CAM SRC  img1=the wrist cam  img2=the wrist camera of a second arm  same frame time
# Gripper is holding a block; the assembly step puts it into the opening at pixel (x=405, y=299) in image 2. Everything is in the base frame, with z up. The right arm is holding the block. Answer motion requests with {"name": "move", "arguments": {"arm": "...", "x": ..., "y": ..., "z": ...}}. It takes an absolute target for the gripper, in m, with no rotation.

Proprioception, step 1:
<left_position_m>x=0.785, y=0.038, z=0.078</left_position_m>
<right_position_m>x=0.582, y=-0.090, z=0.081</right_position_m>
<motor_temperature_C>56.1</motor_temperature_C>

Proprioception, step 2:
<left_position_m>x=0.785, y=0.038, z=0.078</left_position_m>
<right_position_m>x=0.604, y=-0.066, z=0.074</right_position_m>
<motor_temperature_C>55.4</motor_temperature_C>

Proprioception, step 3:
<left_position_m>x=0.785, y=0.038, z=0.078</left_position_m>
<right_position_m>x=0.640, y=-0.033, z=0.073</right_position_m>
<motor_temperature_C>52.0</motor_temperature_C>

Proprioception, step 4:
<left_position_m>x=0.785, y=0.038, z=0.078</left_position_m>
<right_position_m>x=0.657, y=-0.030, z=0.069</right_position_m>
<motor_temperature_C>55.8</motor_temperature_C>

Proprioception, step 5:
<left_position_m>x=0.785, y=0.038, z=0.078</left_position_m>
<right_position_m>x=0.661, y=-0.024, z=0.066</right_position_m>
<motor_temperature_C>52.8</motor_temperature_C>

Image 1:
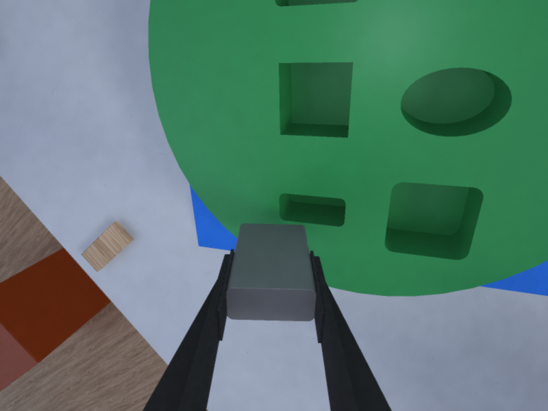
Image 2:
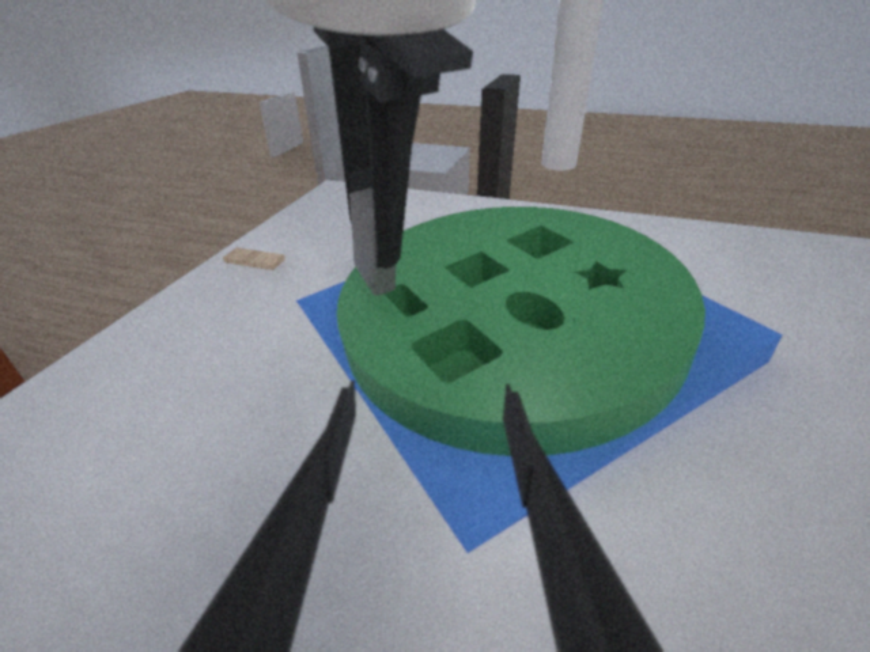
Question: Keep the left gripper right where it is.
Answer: {"name": "move", "arguments": {"arm": "left", "x": 0.785, "y": 0.038, "z": 0.078}}
